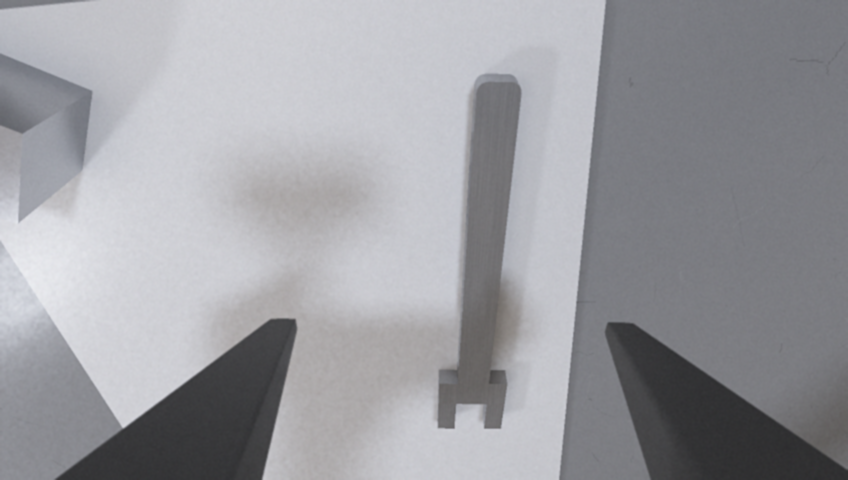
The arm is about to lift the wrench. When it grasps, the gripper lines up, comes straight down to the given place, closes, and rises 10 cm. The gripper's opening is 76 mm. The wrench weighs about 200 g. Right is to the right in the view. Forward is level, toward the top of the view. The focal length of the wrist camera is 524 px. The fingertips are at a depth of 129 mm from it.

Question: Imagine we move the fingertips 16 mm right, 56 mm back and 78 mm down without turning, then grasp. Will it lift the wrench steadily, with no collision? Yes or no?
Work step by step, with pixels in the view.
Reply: Open fingertips: (388, 295) and (565, 297)
Their height above the table: 3 mm
Way in: clear.
The fingers overlap it by 5 mm from their tips.
Width at the pads: 14 mm
Once gripped, the pads press on it head-on.
Weight: about 200 g
Center of mass: (478, 303), 3 mm horizontally from the middle of where it's gripped
The pads can hold that.
Answer: Yes
